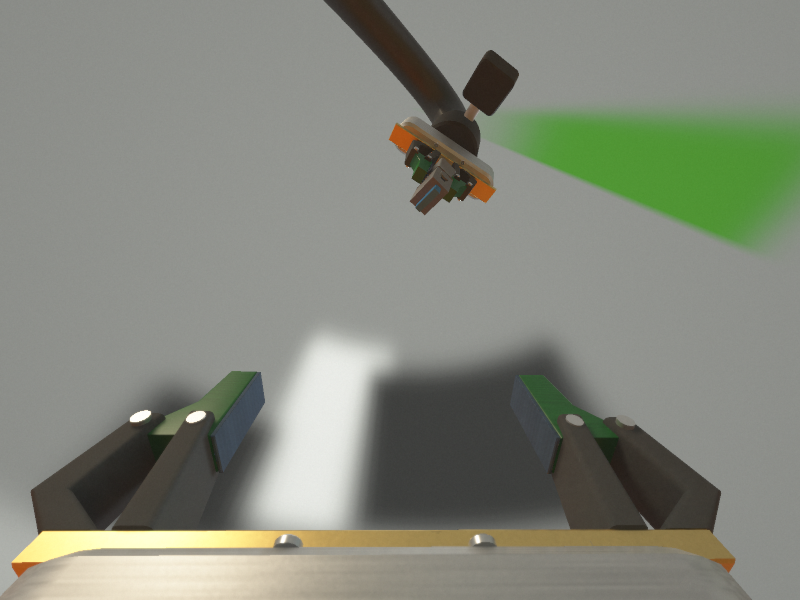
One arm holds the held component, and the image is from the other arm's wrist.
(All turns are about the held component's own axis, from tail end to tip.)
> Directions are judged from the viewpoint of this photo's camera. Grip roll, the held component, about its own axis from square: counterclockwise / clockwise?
clockwise

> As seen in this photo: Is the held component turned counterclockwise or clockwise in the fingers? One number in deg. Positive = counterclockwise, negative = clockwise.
-12

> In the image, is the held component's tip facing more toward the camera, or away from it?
toward

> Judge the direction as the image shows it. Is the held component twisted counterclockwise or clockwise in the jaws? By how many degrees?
clockwise, 12 deg

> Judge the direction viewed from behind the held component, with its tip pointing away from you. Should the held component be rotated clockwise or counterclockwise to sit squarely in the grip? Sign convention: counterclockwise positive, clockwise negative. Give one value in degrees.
-12
